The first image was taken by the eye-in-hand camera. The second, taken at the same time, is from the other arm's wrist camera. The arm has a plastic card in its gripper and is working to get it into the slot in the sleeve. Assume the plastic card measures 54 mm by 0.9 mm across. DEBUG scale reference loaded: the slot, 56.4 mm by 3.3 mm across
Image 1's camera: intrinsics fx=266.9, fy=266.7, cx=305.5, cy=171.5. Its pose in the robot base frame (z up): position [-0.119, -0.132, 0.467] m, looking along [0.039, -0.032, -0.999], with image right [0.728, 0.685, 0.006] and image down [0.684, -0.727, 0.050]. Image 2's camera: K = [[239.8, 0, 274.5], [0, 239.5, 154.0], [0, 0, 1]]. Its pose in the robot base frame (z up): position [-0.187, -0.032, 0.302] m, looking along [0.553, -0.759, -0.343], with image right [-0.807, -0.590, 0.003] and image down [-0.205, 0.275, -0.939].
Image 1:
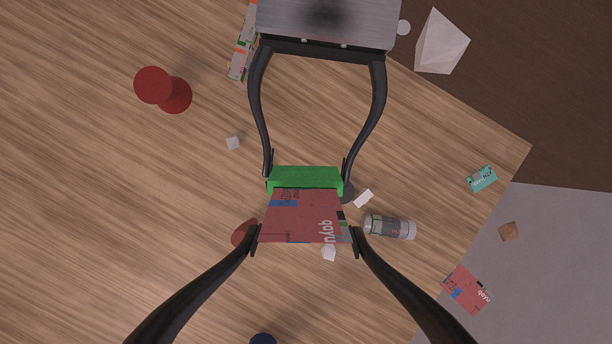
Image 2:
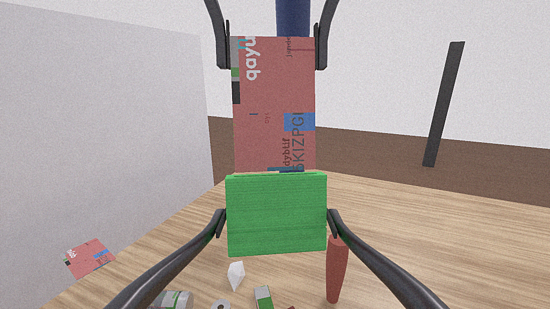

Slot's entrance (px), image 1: [305, 188]
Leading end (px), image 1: [305, 189]
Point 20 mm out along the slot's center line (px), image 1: [304, 197]
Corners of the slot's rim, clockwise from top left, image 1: [273, 186], [337, 187], [337, 191], [273, 190]
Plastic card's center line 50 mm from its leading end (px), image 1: [305, 214]
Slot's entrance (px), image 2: [275, 174]
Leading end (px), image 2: [276, 170]
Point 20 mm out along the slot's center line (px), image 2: [275, 145]
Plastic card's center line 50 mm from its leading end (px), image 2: [274, 94]
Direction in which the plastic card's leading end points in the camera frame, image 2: [0.02, 0.99, 0.11]
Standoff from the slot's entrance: 2.9 mm
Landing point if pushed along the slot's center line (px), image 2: [276, 175]
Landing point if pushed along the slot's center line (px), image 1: [305, 187]
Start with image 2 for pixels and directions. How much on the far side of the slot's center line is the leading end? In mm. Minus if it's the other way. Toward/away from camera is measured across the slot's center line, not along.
-1.0
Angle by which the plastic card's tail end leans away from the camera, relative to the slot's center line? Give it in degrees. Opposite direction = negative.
0
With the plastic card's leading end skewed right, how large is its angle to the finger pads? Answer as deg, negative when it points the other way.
1
